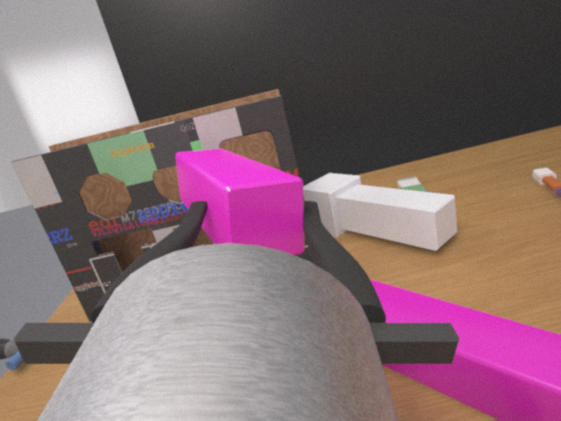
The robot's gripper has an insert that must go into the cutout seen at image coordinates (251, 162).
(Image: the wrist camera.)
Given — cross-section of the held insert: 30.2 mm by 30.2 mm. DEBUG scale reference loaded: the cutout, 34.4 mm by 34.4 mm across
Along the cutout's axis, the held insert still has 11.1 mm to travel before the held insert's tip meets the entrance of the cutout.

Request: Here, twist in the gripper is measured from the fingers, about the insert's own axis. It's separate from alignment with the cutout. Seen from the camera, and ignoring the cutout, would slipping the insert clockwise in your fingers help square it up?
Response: Yes
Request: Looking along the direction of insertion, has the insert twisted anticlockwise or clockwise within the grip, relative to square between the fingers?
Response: anticlockwise
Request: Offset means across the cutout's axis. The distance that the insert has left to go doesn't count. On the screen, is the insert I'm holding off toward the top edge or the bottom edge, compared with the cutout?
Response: bottom
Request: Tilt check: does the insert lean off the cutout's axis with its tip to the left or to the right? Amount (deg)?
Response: Left, 20.1 degrees
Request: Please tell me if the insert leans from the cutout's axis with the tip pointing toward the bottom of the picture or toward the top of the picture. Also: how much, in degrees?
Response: Down, 5.1 degrees
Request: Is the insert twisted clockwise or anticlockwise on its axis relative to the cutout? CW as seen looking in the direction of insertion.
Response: Clockwise
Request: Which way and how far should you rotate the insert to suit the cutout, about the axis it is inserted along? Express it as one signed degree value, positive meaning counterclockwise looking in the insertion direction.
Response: +11.8°
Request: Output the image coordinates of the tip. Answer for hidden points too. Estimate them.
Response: (202, 174)
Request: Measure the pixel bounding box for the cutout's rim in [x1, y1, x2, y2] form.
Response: [218, 129, 283, 192]
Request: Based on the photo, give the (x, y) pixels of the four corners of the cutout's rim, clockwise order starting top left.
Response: (218, 142), (271, 129), (283, 180), (232, 192)
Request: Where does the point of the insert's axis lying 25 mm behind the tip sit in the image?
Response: (211, 181)
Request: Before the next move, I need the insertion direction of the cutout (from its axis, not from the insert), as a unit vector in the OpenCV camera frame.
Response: [-0.05, -0.34, 0.94]
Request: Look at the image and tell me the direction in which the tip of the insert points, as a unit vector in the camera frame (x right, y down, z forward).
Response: [-0.39, -0.23, 0.89]
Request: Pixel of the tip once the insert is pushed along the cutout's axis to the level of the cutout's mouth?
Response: (204, 169)
